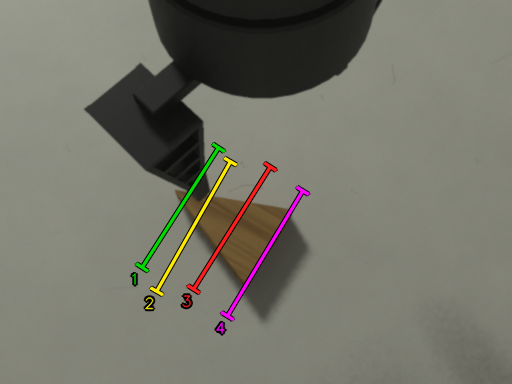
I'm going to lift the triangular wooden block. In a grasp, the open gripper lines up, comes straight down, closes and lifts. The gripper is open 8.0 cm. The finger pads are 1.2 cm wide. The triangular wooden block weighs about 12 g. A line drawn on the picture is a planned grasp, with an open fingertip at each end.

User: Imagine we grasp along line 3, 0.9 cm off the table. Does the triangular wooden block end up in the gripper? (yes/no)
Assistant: yes
